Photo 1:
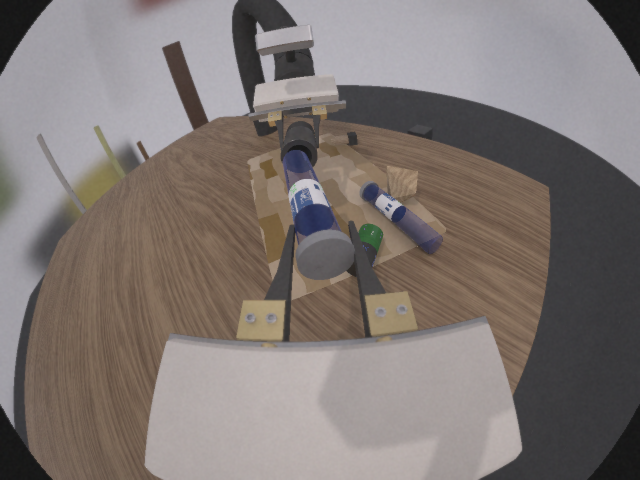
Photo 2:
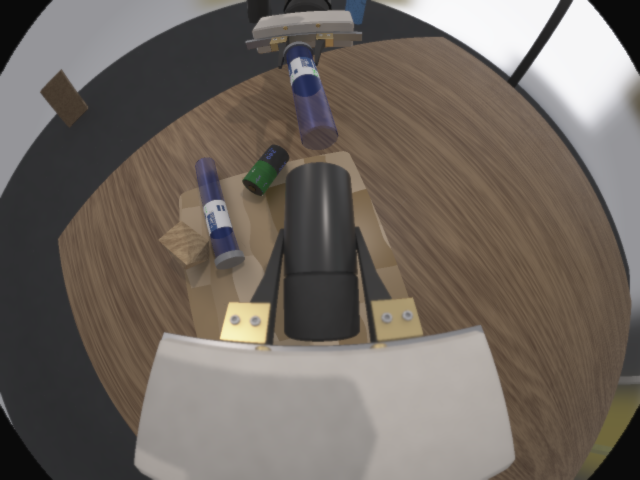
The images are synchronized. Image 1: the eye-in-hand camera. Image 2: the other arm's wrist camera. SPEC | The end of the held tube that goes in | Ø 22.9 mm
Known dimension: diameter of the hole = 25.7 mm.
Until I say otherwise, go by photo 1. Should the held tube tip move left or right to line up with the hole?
Right
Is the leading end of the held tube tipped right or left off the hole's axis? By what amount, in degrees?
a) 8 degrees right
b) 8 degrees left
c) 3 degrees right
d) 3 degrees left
b
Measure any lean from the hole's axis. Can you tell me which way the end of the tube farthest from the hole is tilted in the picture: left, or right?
Right
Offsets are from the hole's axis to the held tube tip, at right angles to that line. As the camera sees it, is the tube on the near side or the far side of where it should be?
the near side
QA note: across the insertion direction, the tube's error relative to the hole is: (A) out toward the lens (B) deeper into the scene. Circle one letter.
A
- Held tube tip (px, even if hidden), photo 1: (295, 161)
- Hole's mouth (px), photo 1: (299, 156)
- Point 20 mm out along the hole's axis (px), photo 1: (298, 164)
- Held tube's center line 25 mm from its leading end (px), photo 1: (299, 173)
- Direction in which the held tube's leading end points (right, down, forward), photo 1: [-0.21, -0.66, 0.72]
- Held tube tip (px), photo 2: (320, 139)
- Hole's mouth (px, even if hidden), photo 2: (318, 180)
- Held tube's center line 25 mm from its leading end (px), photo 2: (313, 113)
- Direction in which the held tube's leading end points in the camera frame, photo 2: [0.17, 0.95, -0.26]
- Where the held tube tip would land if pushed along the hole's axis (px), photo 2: (321, 174)
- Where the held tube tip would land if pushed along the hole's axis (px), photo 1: (296, 151)
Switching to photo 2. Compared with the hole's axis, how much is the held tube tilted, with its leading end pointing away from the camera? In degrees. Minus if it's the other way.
0
